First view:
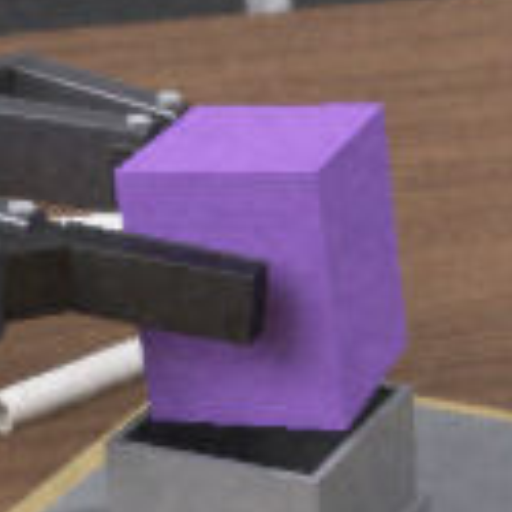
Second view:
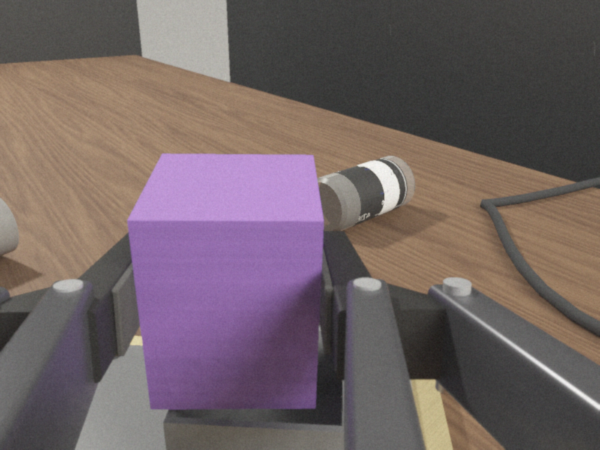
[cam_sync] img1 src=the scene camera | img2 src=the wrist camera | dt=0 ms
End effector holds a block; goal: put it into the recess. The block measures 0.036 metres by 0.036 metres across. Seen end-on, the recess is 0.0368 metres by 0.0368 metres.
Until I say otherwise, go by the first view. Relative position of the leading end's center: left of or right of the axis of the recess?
Right
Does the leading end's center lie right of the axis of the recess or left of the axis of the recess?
Right
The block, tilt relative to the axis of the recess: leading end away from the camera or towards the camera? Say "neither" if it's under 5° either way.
neither
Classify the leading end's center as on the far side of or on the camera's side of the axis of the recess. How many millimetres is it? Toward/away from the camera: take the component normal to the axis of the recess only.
Far side, 6 mm
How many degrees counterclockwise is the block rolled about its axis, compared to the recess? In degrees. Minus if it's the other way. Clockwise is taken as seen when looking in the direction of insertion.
6.3
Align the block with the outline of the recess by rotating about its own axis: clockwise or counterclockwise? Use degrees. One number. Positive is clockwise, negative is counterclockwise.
6.3
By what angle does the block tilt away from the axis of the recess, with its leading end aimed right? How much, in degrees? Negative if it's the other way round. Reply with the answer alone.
4.2
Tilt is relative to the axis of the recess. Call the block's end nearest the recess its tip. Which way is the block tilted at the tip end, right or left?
Right
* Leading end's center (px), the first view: (282, 381)
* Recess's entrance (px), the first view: (262, 413)
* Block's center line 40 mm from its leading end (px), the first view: (255, 170)
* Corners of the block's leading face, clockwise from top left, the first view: (226, 337), (407, 343), (346, 430), (151, 419)
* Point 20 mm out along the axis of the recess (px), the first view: (256, 308)
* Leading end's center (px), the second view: (238, 356)
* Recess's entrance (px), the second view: (268, 369)
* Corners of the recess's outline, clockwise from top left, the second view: (210, 326), (343, 331), (342, 426), (174, 417)
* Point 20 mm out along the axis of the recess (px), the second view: (266, 298)
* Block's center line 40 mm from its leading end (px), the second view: (233, 208)
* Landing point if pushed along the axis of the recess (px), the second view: (238, 366)
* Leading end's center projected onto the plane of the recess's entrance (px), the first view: (283, 397)
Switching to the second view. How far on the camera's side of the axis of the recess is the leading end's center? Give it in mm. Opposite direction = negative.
-2
